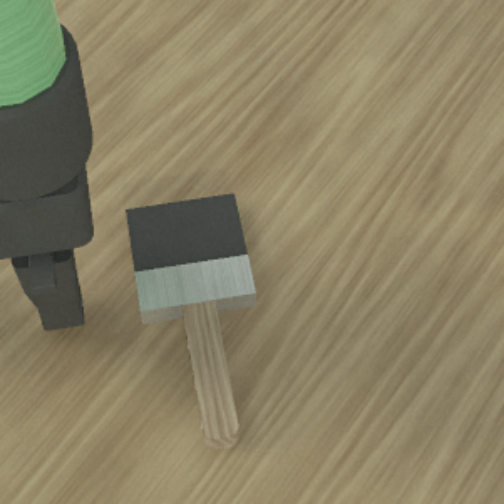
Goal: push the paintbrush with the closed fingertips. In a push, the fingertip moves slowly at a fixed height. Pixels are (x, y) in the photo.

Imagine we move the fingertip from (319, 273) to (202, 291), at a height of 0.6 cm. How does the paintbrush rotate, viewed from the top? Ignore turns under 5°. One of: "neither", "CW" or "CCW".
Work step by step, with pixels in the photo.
In the photo, it goes mostly left.
The center of mass is at (196, 291).
The push's line passes through the center of mass.
Pushing left, through the center of mass, slides it with almost no turn.
Answer: neither
